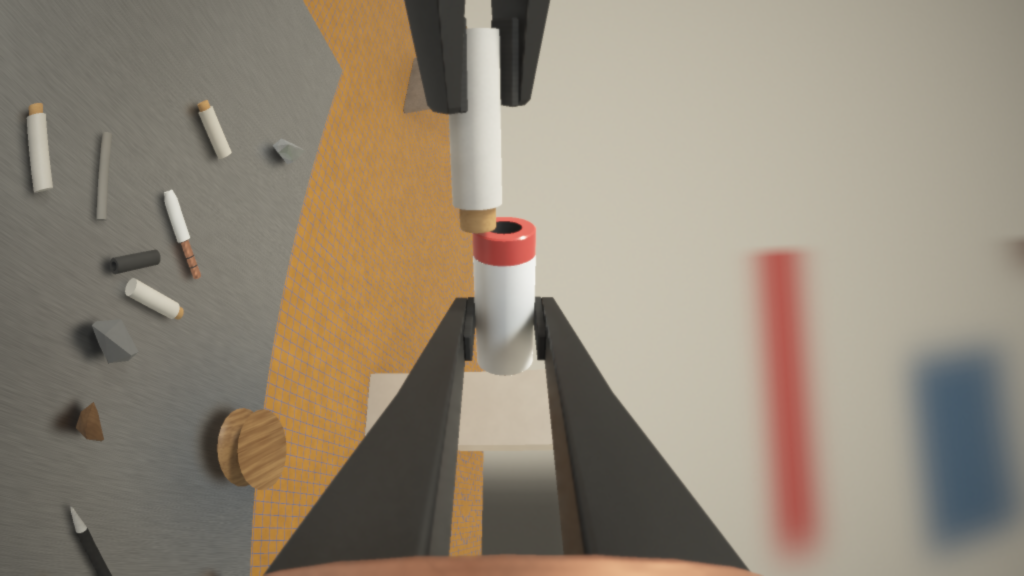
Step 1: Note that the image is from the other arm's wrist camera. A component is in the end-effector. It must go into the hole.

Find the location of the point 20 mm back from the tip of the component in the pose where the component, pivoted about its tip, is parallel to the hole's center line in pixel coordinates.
(476, 147)

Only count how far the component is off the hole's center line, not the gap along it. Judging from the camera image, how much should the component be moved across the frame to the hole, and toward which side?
6.5 mm toward the right

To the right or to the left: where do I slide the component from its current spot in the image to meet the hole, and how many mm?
To the right, 6.5 mm

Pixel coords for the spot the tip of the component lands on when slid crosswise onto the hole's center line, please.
(504, 219)

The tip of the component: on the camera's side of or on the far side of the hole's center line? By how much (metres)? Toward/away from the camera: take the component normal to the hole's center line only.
0.0056 m to the camera's side

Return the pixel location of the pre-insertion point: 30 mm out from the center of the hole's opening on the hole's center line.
(503, 111)

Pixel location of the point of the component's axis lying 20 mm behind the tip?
(475, 147)

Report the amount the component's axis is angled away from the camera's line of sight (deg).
72

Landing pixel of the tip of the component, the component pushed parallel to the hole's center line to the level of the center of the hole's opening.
(478, 236)

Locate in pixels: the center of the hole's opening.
(504, 227)

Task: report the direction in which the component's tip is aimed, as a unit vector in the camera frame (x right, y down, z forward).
[0.01, 0.91, 0.42]

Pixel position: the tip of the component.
(478, 227)

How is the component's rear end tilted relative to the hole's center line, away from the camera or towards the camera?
away

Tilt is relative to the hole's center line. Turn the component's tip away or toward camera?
away
